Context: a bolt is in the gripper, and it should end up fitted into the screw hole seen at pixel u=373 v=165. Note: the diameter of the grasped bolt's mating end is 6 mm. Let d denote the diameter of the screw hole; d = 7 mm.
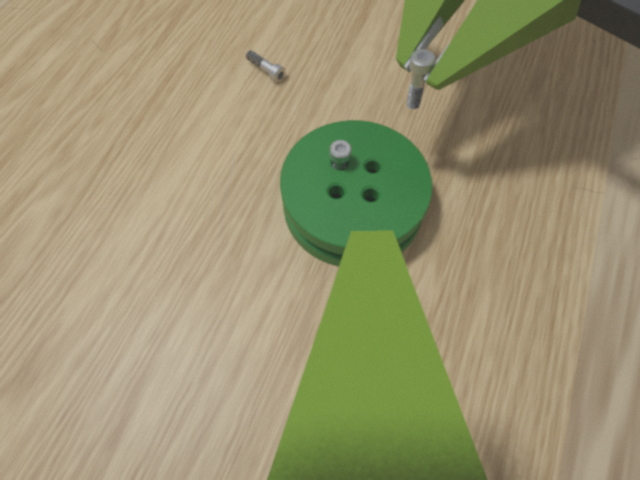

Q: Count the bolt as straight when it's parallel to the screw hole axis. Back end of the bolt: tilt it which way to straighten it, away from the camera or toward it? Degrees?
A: Toward the camera, 2.6°
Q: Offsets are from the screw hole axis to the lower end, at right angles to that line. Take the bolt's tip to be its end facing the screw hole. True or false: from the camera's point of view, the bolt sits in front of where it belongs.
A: False
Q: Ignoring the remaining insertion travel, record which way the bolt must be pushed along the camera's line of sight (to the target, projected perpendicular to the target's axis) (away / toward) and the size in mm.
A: Toward, 19.6 mm
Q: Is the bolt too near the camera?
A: No
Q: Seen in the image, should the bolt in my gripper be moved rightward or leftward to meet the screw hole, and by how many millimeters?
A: Leftward, 11.6 mm
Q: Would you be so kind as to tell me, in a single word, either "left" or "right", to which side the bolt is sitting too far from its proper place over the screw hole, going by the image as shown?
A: right
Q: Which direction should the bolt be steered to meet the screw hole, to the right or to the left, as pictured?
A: It should be steered to the left.
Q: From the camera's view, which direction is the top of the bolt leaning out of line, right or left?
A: Left
